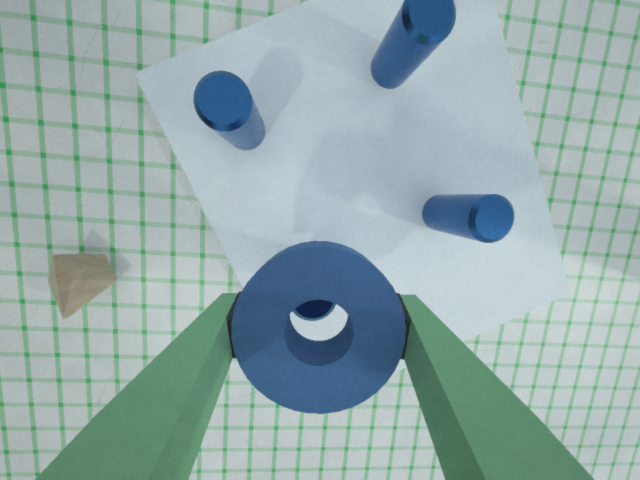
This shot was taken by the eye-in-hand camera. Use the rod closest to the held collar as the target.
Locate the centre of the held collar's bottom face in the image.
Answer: (318, 313)

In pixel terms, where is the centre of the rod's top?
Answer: (313, 299)

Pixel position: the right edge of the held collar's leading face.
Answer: (390, 301)

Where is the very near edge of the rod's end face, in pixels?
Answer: (309, 279)

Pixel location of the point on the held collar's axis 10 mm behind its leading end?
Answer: (318, 324)

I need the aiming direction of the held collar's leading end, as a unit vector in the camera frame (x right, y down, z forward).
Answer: [-0.01, -0.11, 0.99]

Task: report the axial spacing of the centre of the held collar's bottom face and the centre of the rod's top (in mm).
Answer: 11.8

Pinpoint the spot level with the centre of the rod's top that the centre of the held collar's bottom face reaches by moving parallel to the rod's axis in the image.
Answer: (316, 301)

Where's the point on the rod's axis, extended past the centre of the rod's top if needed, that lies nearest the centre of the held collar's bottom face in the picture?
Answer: (315, 311)

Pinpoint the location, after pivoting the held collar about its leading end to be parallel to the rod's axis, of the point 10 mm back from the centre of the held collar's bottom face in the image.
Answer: (321, 325)

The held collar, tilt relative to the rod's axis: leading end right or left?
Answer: Right

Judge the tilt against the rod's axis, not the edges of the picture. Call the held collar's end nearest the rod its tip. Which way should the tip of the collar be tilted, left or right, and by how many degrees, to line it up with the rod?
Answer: Left, 4.2 degrees

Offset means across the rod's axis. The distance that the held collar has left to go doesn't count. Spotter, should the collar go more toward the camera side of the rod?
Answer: Yes

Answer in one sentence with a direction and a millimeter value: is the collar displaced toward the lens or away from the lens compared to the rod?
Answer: It is displaced 1.0 mm away from the lens.

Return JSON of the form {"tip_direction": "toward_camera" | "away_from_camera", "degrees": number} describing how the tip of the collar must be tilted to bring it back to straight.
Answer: {"tip_direction": "toward_camera", "degrees": 3.6}

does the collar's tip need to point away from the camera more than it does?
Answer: no
